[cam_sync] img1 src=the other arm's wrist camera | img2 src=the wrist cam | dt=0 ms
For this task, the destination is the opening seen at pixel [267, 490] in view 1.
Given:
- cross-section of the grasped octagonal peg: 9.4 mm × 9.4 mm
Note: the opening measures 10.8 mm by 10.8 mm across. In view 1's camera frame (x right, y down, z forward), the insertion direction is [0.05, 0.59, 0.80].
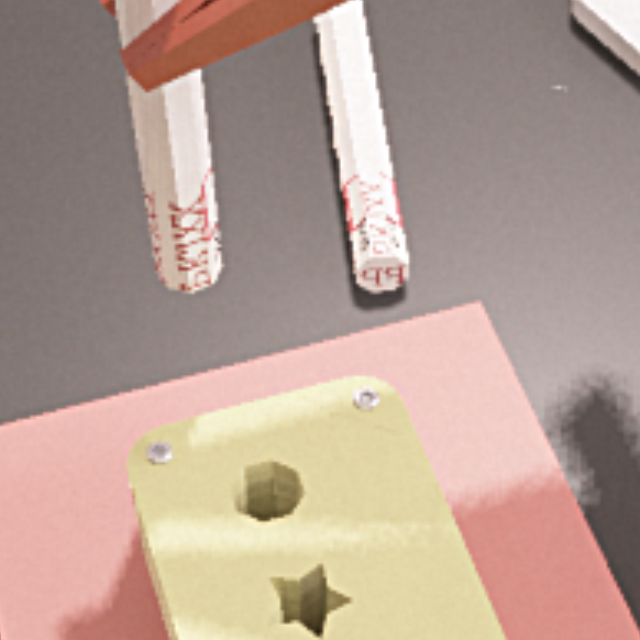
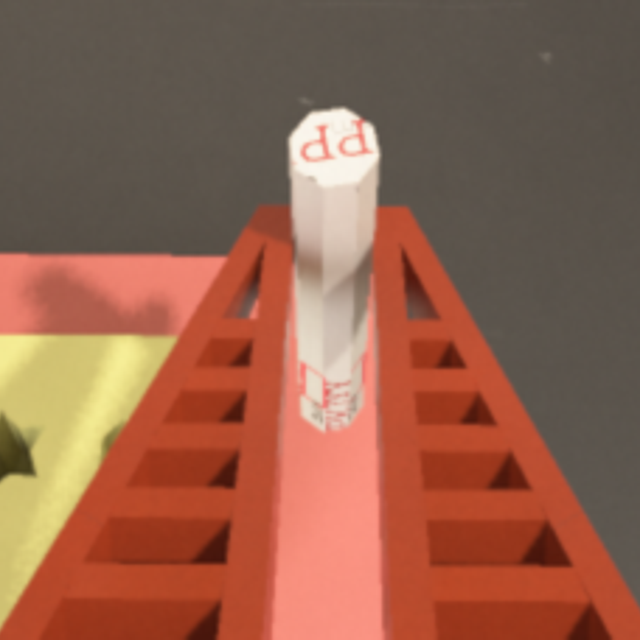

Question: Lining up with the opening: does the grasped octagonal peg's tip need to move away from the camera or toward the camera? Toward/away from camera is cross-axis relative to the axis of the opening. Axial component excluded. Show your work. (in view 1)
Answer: View 1: tip at [189, 268], opening at [267, 490]
View 2: tip at [330, 398], opening at [133, 451]
Let g be the gap along the axis, d the offset away from view 1's camera, and s the offset to the right in view 1
s ≈ -8.0 mm
In view 1 it looks 35.3 mm out along the axis: 0.58 g + 0.81 d + 0.02 s = 35.3
In view 2 it looks -4.3 mm out along the axis: 0.35 g - 0.53 d - 0.77 s = -4.3
Solving: g = 17.5 mm, d = 31.3 mm
So: toward
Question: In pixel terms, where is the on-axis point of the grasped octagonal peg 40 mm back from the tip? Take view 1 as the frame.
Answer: [163, 69]
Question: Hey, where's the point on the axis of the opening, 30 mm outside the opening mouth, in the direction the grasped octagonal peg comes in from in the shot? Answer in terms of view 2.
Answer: [111, 379]
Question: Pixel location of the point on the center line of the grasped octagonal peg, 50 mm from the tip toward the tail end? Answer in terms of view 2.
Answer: [332, 246]
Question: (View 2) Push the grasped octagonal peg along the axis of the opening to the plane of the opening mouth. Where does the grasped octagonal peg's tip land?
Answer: [330, 439]
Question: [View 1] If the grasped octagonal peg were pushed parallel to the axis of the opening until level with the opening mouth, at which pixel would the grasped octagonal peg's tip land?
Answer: [198, 341]
